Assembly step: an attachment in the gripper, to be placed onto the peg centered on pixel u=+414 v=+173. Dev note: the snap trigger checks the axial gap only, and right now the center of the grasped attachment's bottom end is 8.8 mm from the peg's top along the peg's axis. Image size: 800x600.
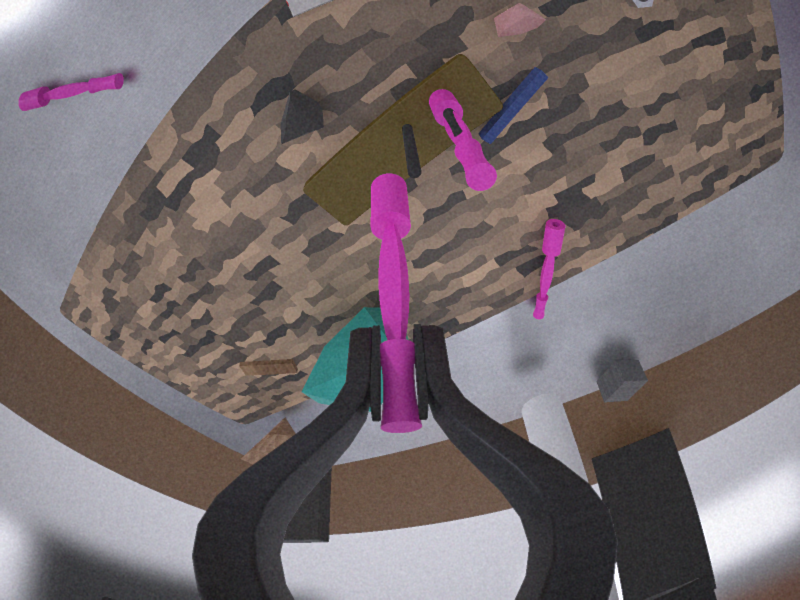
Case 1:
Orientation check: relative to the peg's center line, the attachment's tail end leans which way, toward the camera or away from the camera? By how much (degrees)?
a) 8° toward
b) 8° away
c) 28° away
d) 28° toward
b
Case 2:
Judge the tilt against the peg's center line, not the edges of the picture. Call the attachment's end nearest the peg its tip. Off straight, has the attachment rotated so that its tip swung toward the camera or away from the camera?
Toward the camera
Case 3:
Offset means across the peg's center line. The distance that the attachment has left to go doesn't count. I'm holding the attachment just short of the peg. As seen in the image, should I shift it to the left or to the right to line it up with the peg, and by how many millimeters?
To the right, 10 mm
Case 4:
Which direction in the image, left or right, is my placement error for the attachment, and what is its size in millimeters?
Left, 10 mm
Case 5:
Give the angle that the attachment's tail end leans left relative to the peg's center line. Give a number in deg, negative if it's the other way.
0
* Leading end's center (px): (388, 187)
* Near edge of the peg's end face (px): (414, 168)
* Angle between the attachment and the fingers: 15°
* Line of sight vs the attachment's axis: 36°
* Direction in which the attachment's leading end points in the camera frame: [-0.05, -0.81, 0.59]
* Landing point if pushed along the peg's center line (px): (388, 176)
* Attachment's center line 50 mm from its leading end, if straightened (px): (391, 280)
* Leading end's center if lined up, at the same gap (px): (416, 183)
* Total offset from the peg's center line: 10 mm
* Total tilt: 8°
